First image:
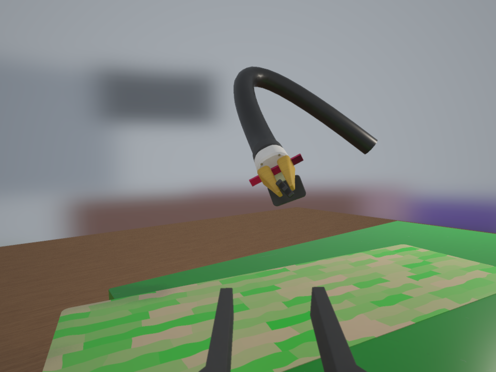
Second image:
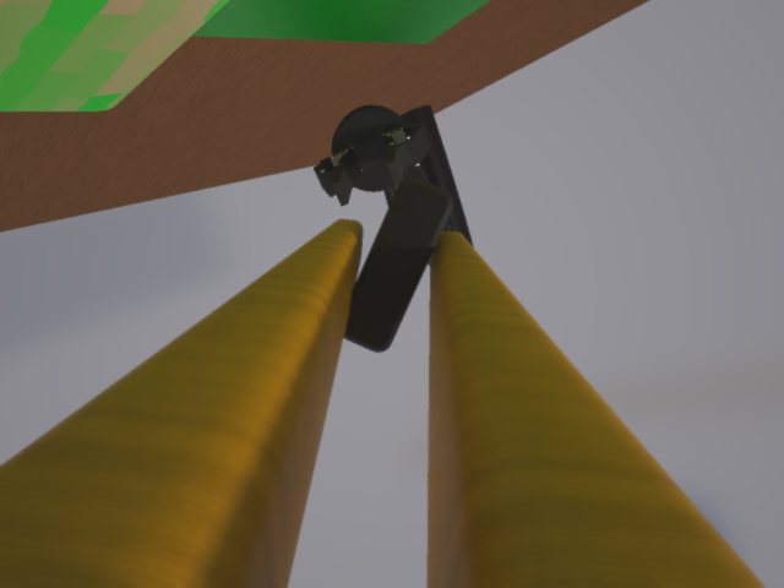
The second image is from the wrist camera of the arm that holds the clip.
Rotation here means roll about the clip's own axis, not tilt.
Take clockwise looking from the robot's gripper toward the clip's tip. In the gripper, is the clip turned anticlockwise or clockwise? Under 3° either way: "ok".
Clockwise
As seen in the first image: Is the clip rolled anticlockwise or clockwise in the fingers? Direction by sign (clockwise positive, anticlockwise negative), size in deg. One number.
-17
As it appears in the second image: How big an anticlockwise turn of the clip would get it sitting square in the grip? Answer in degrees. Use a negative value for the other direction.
17
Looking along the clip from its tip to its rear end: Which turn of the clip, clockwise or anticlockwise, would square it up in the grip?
Clockwise
